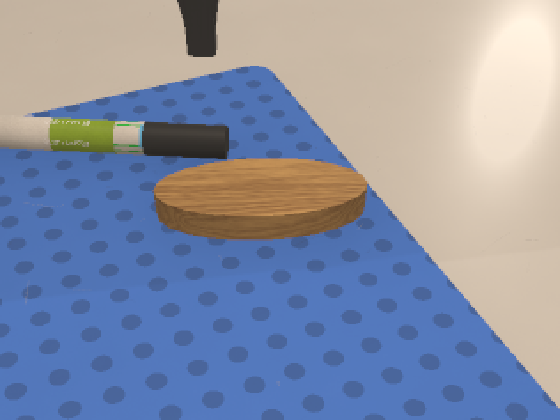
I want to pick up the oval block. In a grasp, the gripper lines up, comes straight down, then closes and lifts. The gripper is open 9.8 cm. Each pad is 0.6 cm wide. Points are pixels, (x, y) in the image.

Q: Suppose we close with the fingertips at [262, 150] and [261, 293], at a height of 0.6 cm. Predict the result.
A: It's held firmly, and lifts cleanly.
